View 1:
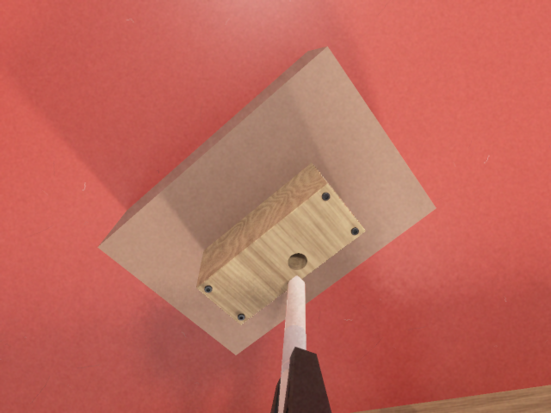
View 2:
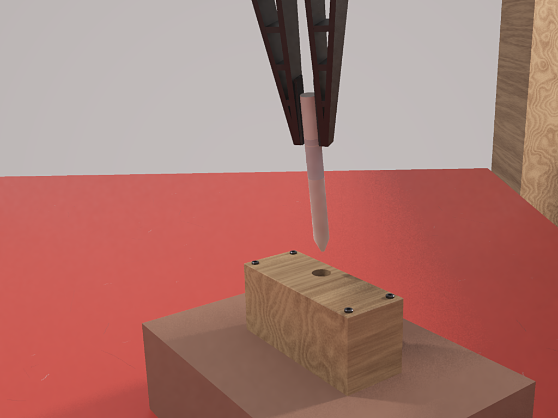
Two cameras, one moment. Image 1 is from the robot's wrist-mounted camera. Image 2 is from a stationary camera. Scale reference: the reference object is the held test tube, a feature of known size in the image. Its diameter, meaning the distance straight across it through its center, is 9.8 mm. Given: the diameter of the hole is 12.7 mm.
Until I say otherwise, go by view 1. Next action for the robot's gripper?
Swing the held test tube's tail end 8° to the right and 6° away from the viewer, pivoting on its tip. Move the held test tube 3.1 mm to the right. Then slide it straight in.
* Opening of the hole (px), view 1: [297, 261]
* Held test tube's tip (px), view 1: [296, 277]
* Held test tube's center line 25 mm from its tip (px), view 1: [296, 301]
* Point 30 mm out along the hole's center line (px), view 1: [305, 289]
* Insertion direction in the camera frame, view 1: [-0.12, -0.38, 0.92]
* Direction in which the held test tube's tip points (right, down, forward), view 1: [0.05, -0.32, 0.95]
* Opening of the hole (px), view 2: [321, 272]
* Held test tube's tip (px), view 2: [322, 250]
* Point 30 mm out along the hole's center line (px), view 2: [321, 228]
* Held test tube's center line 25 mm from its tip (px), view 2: [319, 215]
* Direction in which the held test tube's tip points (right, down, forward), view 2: [0.11, 0.90, 0.43]
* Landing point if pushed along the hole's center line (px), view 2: [322, 274]
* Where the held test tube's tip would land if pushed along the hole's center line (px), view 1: [293, 263]
